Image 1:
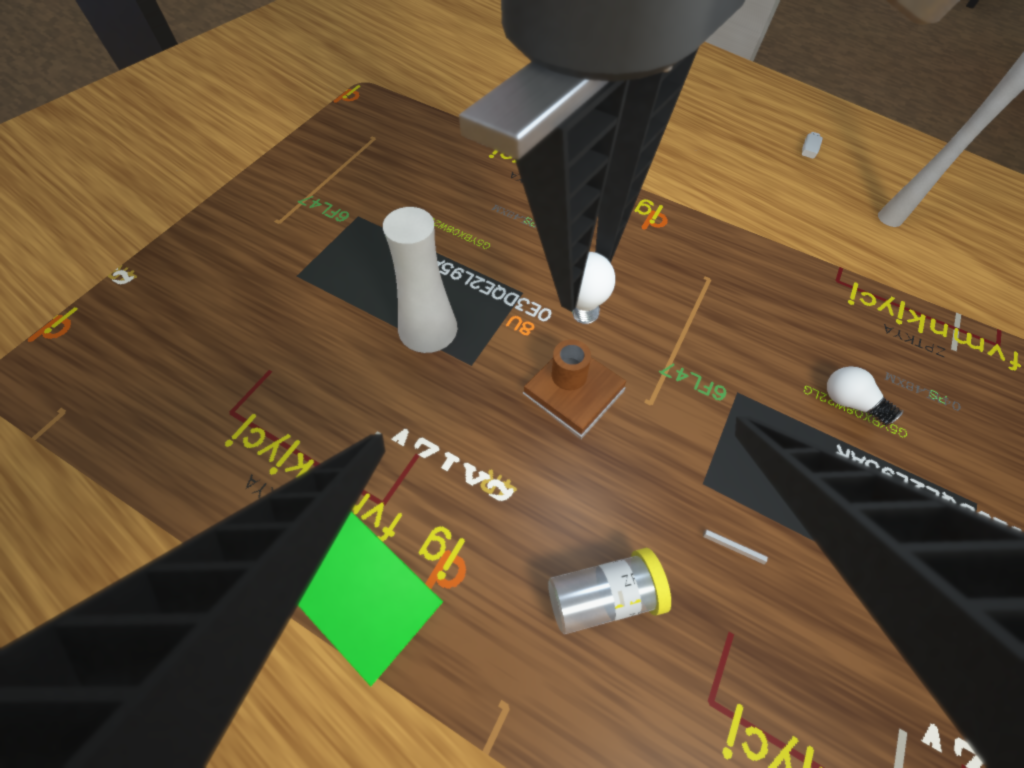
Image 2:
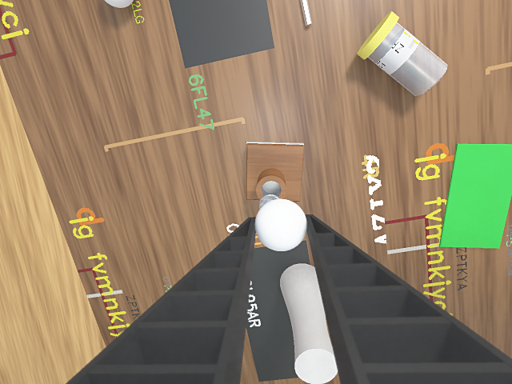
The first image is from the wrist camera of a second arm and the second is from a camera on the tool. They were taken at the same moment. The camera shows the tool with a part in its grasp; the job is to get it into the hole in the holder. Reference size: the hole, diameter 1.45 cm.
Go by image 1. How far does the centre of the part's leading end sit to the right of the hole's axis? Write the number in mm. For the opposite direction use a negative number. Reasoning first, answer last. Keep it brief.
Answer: Leading end at [585, 313], hole at [572, 354]
Gap along the axis ≈ 40.8 mm
Pushed straight in, it lands at [578, 357]
Its miss has a component of 6.6 px right
Scale that way ≈ 1.69 px/mm
Offset = 6.6 / 1.69 = 3.9 mm
Final answer: 3.9

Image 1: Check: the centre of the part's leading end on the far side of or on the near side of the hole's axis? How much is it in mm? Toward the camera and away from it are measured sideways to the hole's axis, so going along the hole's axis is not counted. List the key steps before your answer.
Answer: Image 1: leading end at [585, 313], hole at [572, 354]
Image 2: leading end at [270, 204], hole at [271, 190]
Let g be the gap along the axis, d the offset away from image 1's camera, and s the offset to the right in image 1
s ≈ 3.9 mm
In image 1 it looks 22.4 mm out along the axis: 0.58 g + 0.81 d - 0.01 s = 22.4
In image 2 it looks -0.5 mm across the axis (right is positive): -0.87 d - 0.5 s = -0.5
Solving: g = 41.0 mm, d = -1.7 mm
Final answer: 1.7 mm to the near side

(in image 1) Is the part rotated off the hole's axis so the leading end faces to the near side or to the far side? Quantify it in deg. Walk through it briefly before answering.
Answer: Leading end at [585, 313]
30 mm back along its center line: [586, 280]
If it were straight, that would be at [592, 271]
The difference has a component of 8.3 px to the near side
At about 1.55 px/mm, that's 8.3 / 1.55 = 5.4 mm
Its tail end leans asin(5.4 / 30) = 10° that way, so its leading end points to the far side
Final answer: 10 degrees to the far side

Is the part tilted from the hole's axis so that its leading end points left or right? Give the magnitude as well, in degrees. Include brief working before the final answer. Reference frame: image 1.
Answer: Leading end at [585, 313]
30 mm back along its center line: [586, 280]
If it were straight, that would be at [592, 271]
The difference has a component of 4.3 px left
At about 2.14 px/mm, that's 4.3 / 2.14 = 2.0 mm
Its tail end leans asin(2.0 / 30) = 4° that way, so its leading end points right
Final answer: 4 degrees right
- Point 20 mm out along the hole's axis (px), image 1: [575, 334]
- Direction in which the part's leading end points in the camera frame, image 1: [0.12, 0.38, 0.92]
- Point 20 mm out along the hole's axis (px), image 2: [271, 199]
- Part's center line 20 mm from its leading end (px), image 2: [276, 217]
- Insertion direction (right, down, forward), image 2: [0.06, -0.32, 0.95]
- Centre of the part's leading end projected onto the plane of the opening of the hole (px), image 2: [270, 184]
